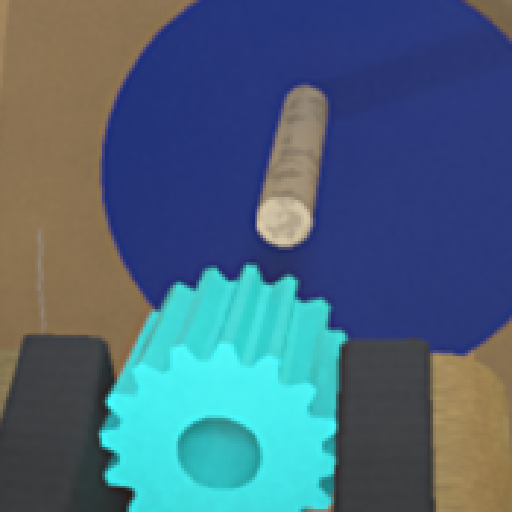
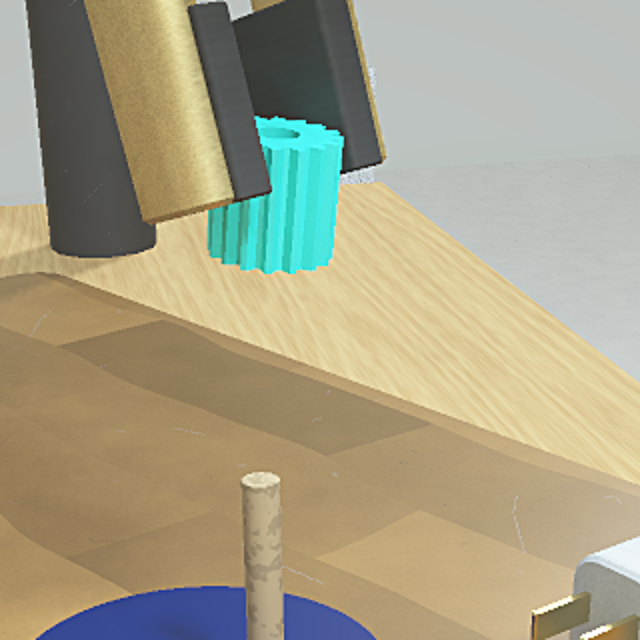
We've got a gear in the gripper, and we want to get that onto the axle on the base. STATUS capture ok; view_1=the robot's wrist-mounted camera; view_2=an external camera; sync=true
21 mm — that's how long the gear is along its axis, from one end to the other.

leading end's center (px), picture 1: (245,363)
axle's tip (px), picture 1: (284,221)
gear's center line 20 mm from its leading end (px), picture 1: (220,450)
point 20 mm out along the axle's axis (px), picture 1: (271,289)
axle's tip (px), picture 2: (260,479)
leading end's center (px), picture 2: (269,253)
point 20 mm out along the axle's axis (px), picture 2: (257,379)
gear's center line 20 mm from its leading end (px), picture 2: (277,136)
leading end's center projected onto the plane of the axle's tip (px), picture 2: (275,482)
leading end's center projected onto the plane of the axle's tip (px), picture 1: (279,198)
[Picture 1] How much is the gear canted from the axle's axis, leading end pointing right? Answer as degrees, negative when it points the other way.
2
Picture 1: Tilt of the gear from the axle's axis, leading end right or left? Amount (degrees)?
right, 2°
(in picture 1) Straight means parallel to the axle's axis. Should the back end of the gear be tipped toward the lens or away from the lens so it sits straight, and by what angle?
Away from the lens, 6°
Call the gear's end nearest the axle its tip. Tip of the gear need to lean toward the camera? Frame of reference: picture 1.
Yes
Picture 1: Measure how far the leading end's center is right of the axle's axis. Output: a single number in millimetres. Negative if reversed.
-1.3
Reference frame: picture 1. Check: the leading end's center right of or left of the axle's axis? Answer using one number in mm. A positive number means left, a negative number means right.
1.3
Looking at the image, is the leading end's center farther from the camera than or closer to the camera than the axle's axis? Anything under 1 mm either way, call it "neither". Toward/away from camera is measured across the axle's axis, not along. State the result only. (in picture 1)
closer
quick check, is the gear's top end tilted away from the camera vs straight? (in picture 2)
no
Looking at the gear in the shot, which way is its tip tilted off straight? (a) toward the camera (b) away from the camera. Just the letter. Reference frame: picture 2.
b
